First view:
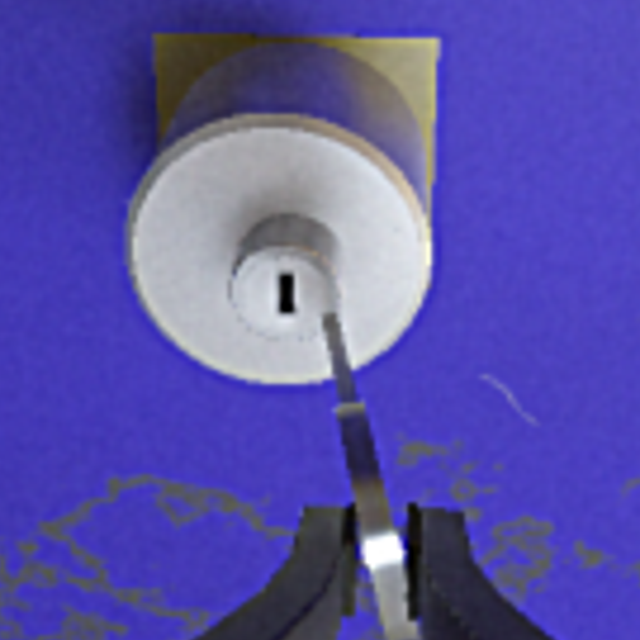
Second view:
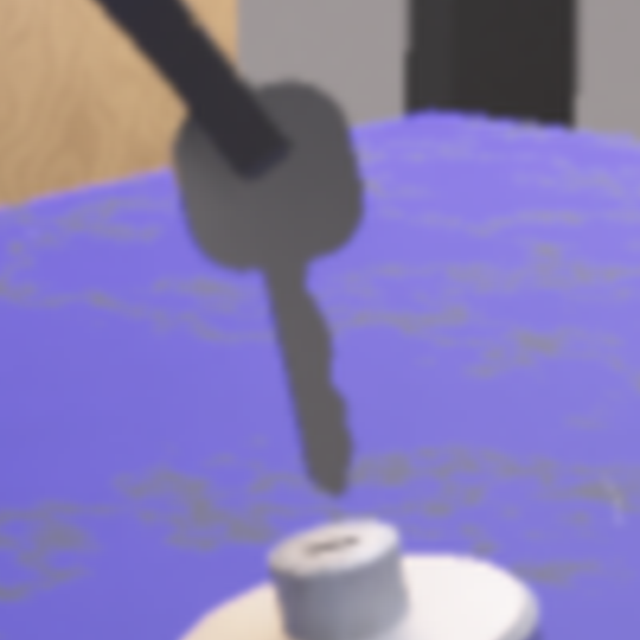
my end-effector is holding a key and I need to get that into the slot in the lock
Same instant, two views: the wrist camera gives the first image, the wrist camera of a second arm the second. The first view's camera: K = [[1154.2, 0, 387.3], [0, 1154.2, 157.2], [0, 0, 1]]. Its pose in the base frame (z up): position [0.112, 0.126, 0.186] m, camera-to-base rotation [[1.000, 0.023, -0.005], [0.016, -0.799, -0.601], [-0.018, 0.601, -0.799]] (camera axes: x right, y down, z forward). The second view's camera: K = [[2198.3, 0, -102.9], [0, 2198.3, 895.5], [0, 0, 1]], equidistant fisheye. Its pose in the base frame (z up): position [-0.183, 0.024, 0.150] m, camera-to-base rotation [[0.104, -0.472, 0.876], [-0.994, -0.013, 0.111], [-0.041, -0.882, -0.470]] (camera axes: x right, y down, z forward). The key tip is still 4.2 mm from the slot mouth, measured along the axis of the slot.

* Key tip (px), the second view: (339, 496)
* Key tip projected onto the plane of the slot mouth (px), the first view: (333, 310)
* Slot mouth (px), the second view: (331, 546)
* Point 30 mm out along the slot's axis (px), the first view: (264, 408)
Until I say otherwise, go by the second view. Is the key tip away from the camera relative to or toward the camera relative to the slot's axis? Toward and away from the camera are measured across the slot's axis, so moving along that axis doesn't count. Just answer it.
Away
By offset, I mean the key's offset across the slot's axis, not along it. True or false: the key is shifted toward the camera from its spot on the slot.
False
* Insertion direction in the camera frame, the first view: [0.01, -0.39, 0.92]
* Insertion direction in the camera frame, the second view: [0.28, 0.86, 0.43]
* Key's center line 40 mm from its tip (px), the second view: (275, 207)
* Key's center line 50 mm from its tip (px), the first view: (383, 554)
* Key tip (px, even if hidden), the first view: (331, 323)
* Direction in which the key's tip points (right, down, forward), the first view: [-0.16, -0.40, 0.90]
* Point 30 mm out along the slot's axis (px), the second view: (282, 332)
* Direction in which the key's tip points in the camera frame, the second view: [0.24, 0.93, 0.27]
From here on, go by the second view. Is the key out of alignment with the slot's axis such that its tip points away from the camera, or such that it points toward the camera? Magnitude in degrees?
Toward, 10°
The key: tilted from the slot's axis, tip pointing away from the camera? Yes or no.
No
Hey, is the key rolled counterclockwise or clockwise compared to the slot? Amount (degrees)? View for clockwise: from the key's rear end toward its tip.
Counterclockwise, 11°
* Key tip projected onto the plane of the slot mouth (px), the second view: (346, 524)
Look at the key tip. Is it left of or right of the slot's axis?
Right
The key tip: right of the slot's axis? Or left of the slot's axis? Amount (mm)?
Right, 3 mm
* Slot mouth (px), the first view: (286, 294)
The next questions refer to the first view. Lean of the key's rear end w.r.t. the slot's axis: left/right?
Right
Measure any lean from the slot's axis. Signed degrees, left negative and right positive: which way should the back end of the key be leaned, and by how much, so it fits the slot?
-10°
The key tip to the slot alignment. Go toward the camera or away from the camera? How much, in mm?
Toward, 2 mm
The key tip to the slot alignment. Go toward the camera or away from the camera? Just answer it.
Toward
